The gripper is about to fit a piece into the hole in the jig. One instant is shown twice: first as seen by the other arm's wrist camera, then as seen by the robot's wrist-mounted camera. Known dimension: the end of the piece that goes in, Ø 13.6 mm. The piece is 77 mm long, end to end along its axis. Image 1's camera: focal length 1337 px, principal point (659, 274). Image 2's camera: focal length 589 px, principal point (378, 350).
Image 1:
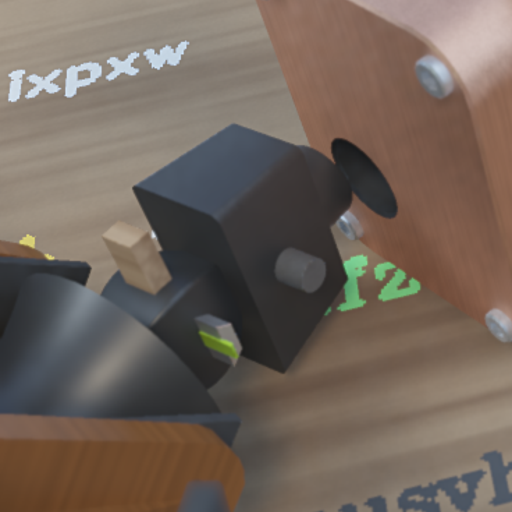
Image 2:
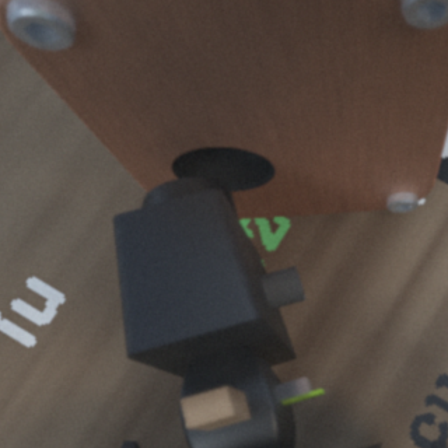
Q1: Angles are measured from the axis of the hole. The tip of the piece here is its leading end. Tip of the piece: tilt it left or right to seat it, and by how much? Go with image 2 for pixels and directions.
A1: Right by 12°
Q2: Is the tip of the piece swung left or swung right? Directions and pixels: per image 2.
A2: It's swung left.
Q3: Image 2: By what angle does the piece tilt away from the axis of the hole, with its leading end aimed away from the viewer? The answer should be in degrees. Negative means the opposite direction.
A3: 4
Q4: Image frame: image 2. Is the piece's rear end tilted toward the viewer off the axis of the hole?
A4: Yes
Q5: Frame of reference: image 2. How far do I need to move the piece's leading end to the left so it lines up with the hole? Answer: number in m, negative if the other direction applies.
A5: -0.006
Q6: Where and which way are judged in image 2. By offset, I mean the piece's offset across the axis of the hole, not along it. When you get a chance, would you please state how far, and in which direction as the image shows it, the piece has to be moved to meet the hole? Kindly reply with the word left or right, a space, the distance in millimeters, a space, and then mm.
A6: right 6 mm
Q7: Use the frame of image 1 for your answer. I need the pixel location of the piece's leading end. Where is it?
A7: (320, 176)
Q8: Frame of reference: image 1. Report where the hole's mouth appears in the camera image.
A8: (364, 178)
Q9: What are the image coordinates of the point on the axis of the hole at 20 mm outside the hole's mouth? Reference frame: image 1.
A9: (265, 252)
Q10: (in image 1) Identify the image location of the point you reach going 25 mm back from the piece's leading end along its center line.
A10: (215, 280)
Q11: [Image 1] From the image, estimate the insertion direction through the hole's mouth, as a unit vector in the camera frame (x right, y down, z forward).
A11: [0.65, -0.59, 0.47]
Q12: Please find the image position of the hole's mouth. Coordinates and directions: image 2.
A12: (224, 171)
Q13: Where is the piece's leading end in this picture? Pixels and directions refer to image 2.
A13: (187, 198)
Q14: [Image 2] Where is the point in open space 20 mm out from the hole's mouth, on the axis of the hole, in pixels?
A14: (229, 296)
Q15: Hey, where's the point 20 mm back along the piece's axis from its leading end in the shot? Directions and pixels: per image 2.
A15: (218, 320)
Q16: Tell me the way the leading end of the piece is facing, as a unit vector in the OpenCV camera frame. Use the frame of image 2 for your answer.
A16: [-0.28, -0.95, 0.15]
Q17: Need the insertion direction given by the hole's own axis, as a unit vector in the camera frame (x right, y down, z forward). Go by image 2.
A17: [-0.07, -0.99, 0.14]
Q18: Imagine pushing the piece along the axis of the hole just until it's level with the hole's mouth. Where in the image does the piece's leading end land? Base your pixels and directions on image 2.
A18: (186, 172)
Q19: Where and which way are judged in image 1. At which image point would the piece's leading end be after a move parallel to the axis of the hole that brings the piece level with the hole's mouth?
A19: (340, 162)
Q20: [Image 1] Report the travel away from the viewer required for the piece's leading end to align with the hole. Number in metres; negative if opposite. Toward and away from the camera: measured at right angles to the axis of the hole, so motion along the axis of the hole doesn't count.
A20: -0.004
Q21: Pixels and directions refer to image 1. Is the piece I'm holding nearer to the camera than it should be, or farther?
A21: It's farther than it should be.
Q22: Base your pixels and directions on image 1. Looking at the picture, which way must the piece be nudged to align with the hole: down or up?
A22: Down
